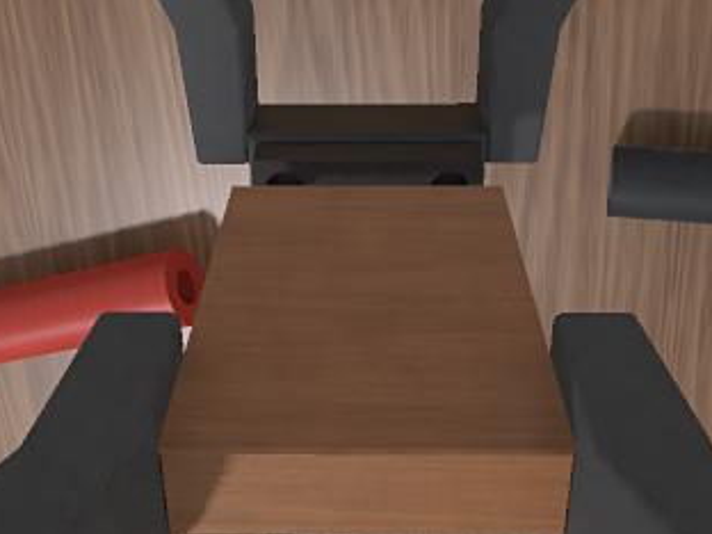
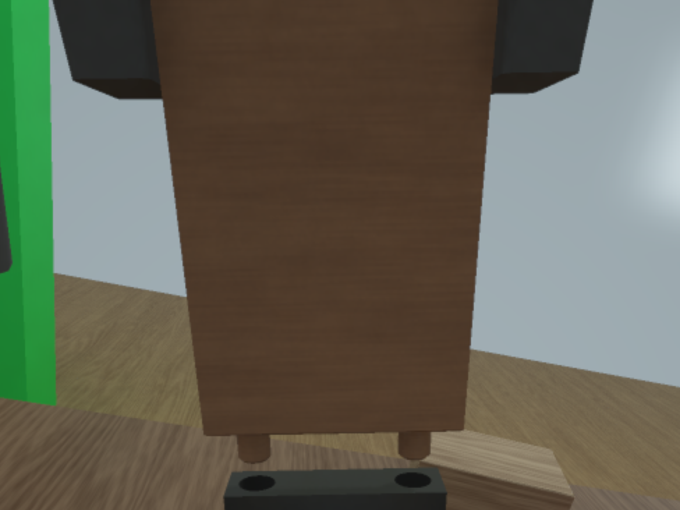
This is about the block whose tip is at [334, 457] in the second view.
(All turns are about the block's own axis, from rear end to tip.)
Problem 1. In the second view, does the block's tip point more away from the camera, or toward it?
away

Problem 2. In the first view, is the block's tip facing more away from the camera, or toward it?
away

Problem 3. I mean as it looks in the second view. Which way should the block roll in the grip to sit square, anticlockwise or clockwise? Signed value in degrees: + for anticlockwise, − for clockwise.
0

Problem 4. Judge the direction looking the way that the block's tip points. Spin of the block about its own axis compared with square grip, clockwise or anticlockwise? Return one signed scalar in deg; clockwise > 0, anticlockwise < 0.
0
